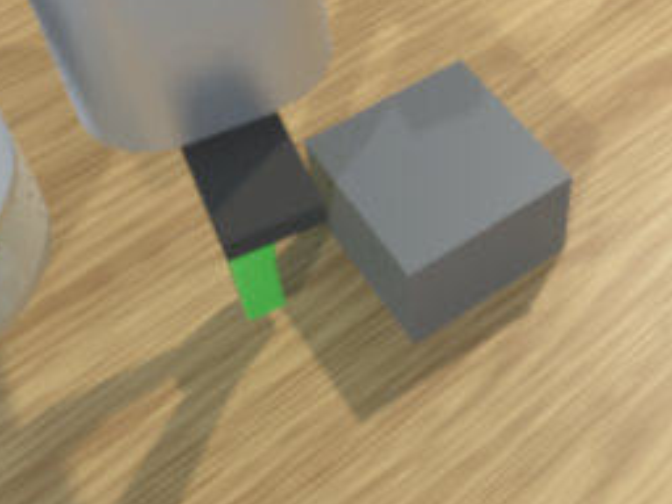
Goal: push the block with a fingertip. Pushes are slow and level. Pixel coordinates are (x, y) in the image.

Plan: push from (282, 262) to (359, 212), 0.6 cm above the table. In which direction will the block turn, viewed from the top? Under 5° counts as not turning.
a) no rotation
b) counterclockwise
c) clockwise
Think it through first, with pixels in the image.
In the image, it goes mostly right.
The center of mass is at (438, 196). Projected to the push's height, it's at (439, 219).
The push's line passes above the center of mass.
Pushing right, above the center of mass, turns it clockwise.
Answer: c
